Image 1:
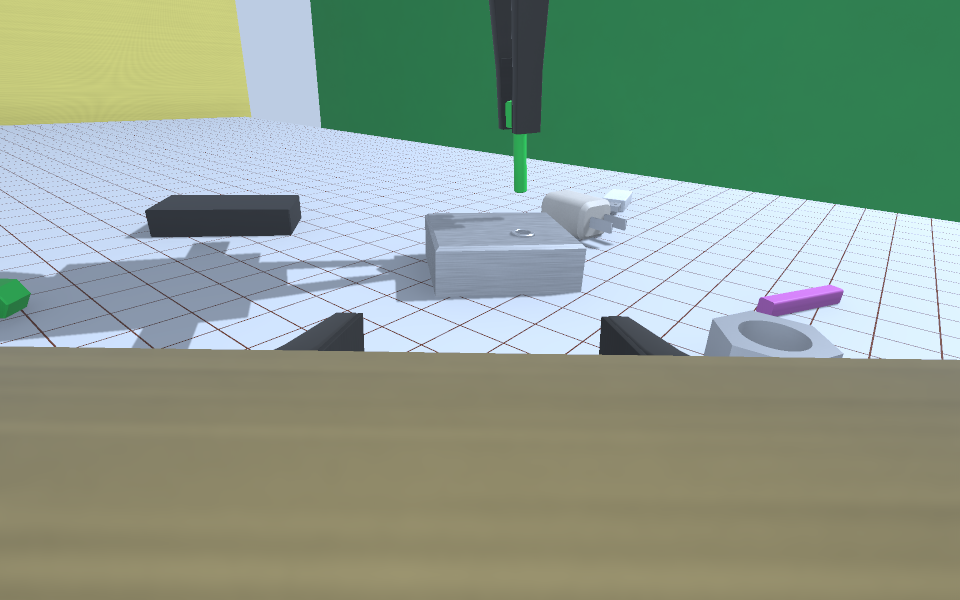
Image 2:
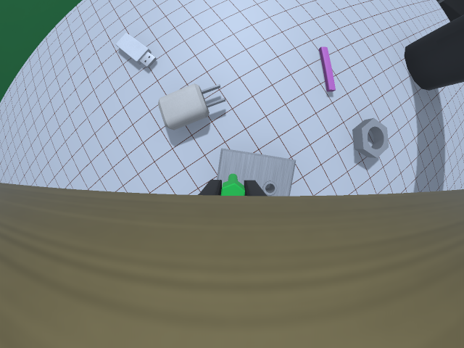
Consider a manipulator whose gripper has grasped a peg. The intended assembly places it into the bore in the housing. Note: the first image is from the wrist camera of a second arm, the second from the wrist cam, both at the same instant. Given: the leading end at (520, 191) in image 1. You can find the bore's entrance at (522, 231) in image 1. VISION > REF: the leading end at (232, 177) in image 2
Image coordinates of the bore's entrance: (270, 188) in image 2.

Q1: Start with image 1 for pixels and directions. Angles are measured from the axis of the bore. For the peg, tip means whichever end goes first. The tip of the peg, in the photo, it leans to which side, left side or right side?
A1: right
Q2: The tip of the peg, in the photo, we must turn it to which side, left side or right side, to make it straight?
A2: left
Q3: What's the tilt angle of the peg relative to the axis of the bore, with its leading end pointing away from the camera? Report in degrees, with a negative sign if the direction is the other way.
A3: 3
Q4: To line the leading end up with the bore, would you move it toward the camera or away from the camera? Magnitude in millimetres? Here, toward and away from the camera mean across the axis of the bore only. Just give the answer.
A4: 29.8 mm toward
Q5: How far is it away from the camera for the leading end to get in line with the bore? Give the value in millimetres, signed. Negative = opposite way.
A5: -29.8
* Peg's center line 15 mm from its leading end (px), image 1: (520, 161)
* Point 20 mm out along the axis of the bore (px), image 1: (525, 187)
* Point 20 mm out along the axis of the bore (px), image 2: (275, 193)
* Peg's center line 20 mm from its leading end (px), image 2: (232, 185)
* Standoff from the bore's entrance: 12.1 mm
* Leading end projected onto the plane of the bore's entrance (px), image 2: (233, 175)
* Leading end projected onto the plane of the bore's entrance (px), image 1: (518, 215)
